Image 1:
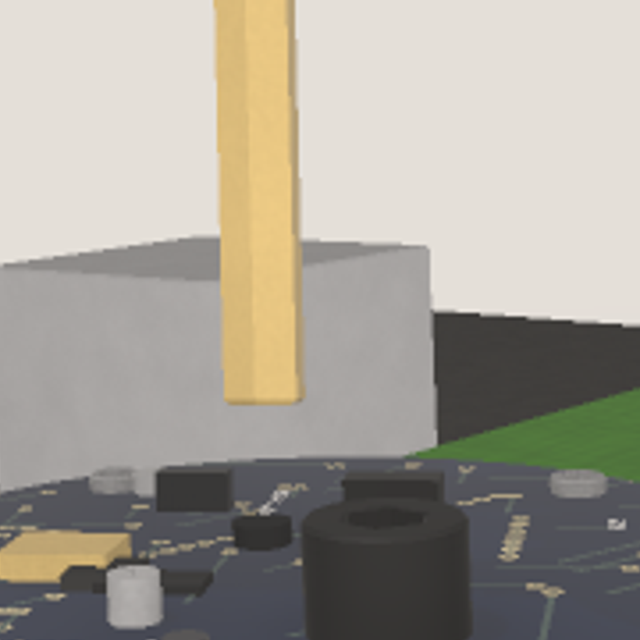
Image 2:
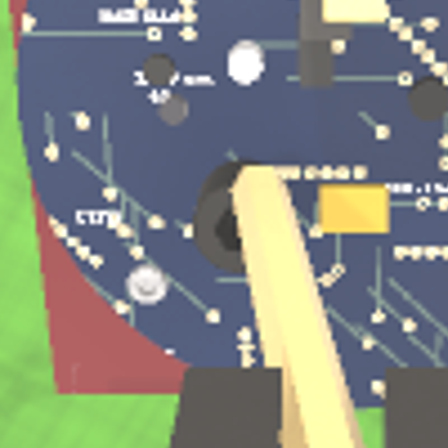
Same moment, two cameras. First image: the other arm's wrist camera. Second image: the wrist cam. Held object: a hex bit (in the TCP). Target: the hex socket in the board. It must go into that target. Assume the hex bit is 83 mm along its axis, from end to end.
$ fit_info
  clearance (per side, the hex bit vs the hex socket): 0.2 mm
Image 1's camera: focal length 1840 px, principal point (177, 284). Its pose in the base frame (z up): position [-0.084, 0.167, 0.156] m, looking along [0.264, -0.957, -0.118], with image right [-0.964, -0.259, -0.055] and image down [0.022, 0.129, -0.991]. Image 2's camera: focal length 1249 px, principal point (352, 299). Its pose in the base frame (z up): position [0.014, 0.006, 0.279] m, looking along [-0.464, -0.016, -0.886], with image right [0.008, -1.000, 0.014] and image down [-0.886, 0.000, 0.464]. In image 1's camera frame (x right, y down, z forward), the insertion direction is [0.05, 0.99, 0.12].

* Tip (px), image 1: (264, 403)
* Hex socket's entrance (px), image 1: (383, 516)
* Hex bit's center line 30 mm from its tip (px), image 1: (256, 54)
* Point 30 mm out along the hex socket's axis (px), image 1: (368, 154)
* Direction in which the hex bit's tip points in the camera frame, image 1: [0.02, 1.00, -0.02]
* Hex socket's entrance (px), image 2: (240, 230)
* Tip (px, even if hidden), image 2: (258, 187)
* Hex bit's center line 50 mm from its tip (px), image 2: (306, 380)
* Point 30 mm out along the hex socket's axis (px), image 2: (224, 334)
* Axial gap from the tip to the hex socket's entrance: 8.9 mm
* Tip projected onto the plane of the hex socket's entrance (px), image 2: (262, 162)
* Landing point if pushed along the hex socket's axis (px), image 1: (269, 505)
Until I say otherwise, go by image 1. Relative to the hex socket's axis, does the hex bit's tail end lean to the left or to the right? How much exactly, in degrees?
Right, 1 degree
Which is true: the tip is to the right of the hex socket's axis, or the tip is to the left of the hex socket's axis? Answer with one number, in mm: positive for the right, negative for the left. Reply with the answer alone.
-9.5
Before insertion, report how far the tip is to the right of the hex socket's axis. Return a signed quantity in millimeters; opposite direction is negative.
-9.5
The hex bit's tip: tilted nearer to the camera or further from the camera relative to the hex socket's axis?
Nearer
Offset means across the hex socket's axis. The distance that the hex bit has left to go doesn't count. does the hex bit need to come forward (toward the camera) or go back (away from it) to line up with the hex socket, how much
forward, 5.2 mm
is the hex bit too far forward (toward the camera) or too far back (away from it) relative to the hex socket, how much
too far back, 5.2 mm
